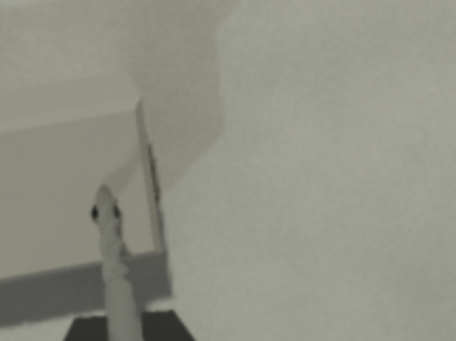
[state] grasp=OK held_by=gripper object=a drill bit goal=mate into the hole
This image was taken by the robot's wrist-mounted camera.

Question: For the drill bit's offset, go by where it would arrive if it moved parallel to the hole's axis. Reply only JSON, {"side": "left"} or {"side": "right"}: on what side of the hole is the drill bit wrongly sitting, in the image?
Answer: {"side": "right"}

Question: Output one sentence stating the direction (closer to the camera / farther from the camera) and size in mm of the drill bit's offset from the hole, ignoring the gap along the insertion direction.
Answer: The drill bit is 2.8 mm closer to the camera.

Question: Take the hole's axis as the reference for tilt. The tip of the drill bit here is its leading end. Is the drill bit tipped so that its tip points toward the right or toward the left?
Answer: Its tip points toward the right.
